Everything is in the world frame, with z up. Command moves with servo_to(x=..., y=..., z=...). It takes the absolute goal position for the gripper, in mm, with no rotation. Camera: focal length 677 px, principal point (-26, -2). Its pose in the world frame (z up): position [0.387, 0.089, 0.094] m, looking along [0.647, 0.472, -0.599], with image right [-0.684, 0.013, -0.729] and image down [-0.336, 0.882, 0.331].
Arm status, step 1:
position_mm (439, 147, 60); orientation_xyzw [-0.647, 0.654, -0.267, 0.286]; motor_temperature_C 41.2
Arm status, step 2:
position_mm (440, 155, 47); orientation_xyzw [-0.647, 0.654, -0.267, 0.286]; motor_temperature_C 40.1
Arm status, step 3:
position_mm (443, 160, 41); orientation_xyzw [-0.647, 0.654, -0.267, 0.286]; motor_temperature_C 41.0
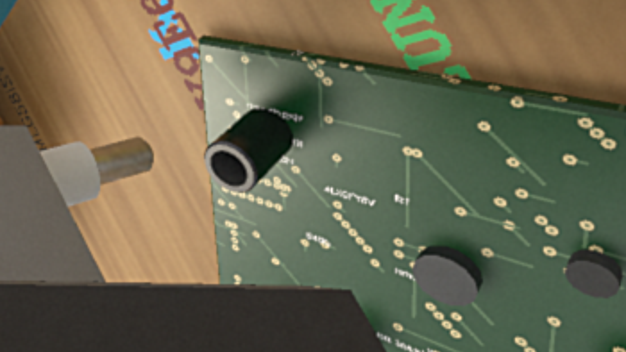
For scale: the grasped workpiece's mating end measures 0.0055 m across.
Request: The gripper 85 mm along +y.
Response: servo_to(x=443, y=245, z=41)

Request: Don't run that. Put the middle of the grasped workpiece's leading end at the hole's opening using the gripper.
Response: servo_to(x=431, y=158, z=37)

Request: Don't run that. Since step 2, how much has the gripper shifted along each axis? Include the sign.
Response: (3, 5, -6)

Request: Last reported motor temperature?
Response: 41.0 C
